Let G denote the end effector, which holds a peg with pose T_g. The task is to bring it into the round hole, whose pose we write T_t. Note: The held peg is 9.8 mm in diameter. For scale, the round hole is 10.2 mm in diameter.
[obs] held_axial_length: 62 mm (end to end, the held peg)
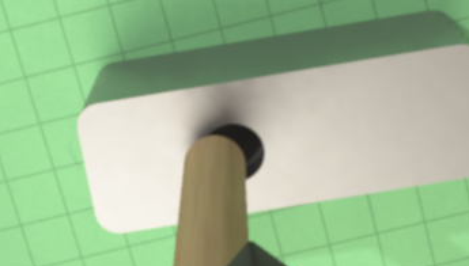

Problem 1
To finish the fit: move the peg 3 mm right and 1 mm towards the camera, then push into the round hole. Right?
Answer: Yes. It's already straight, so go ahead.

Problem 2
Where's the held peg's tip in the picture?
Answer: (214, 164)

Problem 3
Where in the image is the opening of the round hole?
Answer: (233, 153)

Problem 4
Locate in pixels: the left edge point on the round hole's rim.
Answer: (202, 152)

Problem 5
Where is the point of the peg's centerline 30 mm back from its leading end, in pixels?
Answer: (212, 251)

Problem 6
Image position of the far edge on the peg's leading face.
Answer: (214, 193)

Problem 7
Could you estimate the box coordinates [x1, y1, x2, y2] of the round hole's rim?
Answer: [202, 123, 264, 182]

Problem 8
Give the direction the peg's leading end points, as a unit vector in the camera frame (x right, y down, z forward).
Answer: [-0.01, -0.20, 0.98]

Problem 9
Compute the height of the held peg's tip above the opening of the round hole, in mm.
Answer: 3 mm

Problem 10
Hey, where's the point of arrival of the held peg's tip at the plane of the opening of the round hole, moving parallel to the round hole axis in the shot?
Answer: (214, 157)
